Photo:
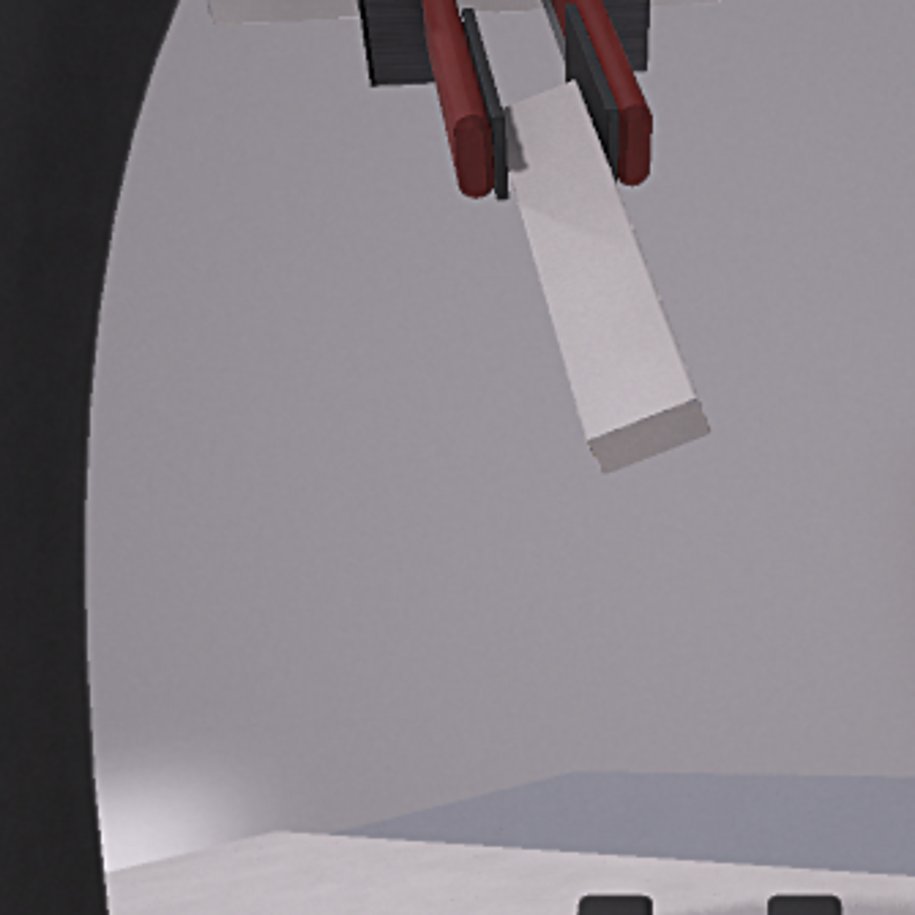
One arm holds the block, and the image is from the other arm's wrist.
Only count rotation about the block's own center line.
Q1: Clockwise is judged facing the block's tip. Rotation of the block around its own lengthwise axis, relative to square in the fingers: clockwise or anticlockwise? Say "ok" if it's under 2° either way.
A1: anticlockwise

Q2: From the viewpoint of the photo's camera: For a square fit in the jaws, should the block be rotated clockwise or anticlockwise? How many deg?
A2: 19.5° clockwise

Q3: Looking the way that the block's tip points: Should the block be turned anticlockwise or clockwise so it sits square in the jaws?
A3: anticlockwise

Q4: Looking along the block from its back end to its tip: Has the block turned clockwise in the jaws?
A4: yes
